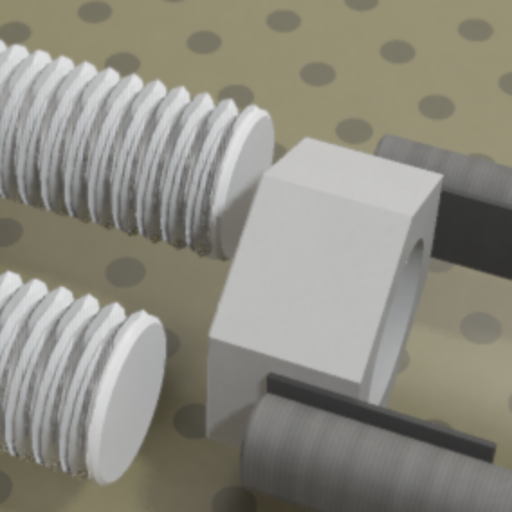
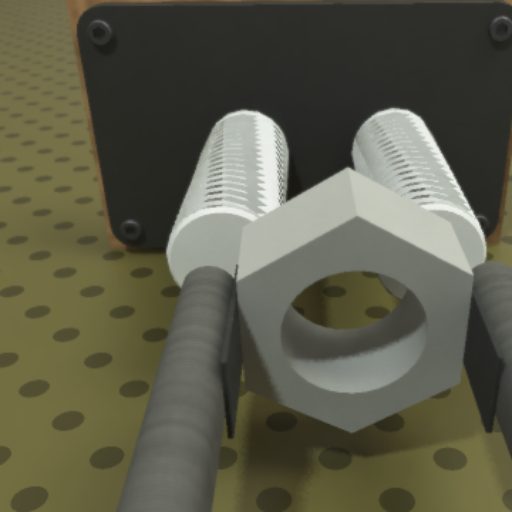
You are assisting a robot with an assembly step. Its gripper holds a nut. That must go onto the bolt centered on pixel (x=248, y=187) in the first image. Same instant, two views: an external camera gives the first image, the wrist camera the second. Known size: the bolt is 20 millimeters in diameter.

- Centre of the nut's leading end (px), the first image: [255, 284]
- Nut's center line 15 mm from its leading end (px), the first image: [379, 321]
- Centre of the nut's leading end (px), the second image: [346, 275]
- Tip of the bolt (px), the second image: [430, 259]
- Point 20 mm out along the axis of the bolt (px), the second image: [451, 320]
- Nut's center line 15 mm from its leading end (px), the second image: [353, 327]
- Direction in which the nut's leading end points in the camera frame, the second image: [-0.04, -0.55, 0.83]
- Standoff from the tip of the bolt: 0.007 m
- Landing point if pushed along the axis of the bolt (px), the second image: [344, 257]
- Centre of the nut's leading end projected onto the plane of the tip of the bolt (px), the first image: [203, 269]

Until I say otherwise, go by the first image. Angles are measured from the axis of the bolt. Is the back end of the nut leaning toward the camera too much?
No

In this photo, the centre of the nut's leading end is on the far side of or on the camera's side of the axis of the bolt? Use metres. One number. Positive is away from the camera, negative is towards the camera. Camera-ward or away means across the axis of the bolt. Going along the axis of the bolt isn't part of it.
-0.010
